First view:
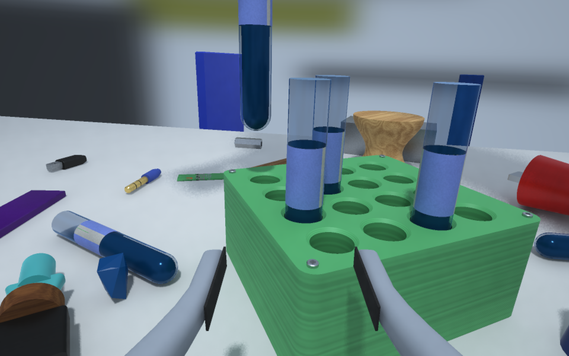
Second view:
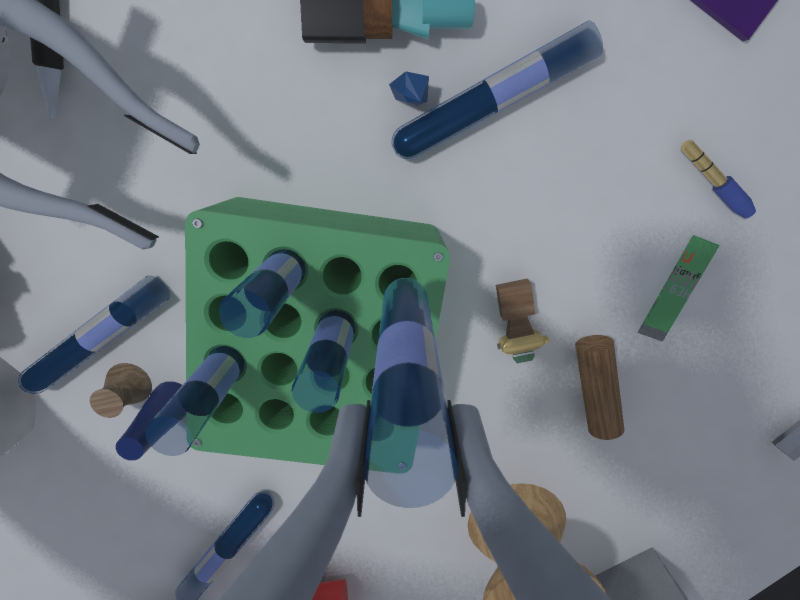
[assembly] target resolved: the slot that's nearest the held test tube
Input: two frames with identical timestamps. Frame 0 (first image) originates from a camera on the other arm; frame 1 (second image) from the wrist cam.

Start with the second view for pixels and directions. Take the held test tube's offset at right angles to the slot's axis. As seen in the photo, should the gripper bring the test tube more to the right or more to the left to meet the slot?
It should bring it more to the left.

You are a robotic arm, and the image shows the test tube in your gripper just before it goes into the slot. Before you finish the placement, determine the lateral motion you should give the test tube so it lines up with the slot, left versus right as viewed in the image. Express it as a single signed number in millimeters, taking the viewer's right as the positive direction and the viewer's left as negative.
-3.0 mm

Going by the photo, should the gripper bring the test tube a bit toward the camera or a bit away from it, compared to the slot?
A bit away from the camera, 4.4 mm.

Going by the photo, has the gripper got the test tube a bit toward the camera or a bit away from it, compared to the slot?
A bit toward the camera, 4.4 mm.
